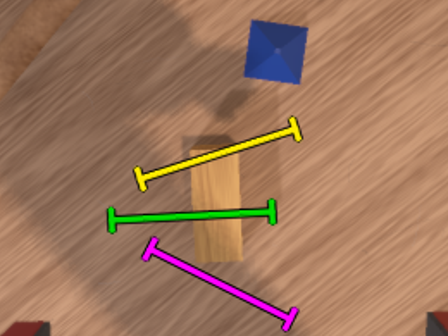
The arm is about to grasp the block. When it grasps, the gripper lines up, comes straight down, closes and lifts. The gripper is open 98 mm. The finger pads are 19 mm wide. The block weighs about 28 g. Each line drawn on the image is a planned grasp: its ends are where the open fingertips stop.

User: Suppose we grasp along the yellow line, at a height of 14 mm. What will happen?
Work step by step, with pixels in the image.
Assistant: Open fingertips: (140, 179) and (295, 129)
Way in: clear.
The fingers overlap it by 10 mm from their tips.
Width at the pads: 31 mm
Once gripped, the pads press on it about 10° from head-on.
Weight: about 28 g
Center of mass: (217, 201), 29 mm horizontally from the middle of where it's gripped
The pads can hold that.
Answer: It's held firmly, and lifts cleanly.
